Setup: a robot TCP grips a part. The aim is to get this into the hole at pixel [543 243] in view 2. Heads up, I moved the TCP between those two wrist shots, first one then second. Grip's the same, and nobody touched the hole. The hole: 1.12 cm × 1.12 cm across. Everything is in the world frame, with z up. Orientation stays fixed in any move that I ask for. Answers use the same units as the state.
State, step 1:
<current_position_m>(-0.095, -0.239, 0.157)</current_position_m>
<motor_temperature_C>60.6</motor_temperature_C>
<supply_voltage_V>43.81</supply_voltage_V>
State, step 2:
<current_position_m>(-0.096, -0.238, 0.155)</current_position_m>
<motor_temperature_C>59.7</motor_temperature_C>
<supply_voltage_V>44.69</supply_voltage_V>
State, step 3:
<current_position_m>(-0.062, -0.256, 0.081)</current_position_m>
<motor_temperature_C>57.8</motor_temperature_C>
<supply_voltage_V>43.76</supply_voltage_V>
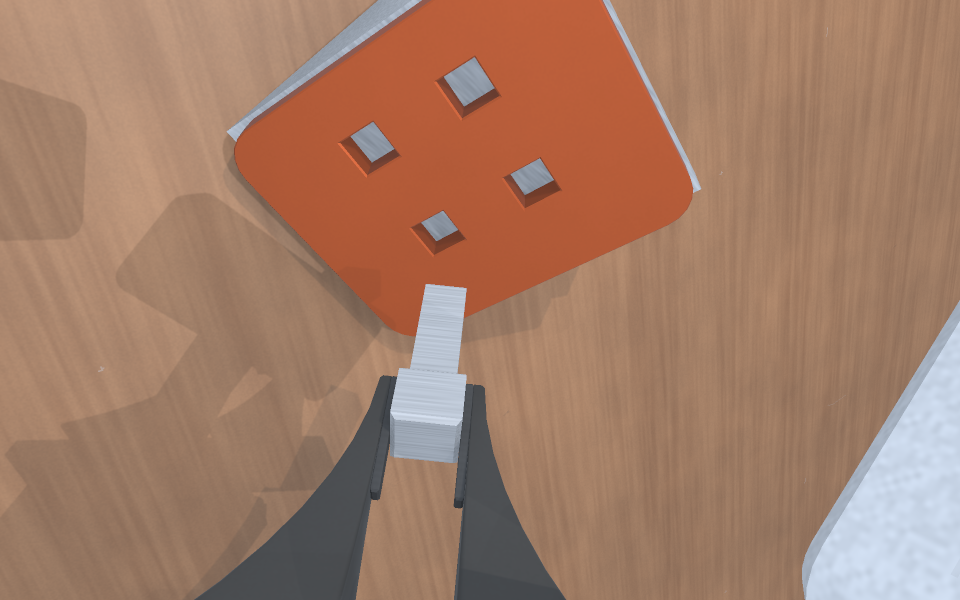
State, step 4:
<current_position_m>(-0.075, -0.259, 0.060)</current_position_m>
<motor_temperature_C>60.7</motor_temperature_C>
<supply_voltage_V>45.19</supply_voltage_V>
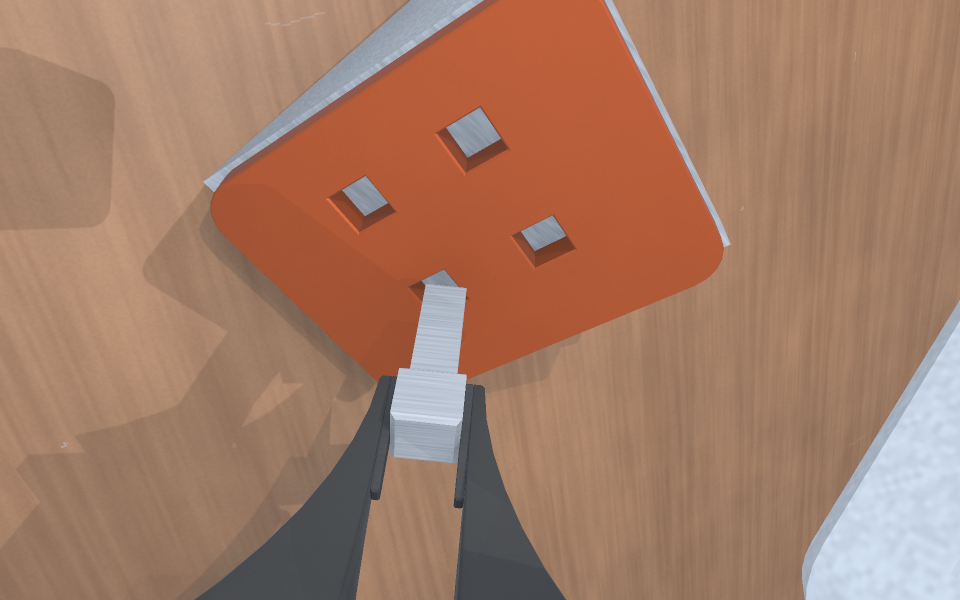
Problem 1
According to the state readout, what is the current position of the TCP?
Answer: (-0.075, -0.259, 0.060)

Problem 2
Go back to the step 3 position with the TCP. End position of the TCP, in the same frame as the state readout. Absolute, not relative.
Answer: (-0.062, -0.256, 0.081)

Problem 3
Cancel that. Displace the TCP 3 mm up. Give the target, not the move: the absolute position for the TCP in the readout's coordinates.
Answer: (-0.075, -0.259, 0.063)
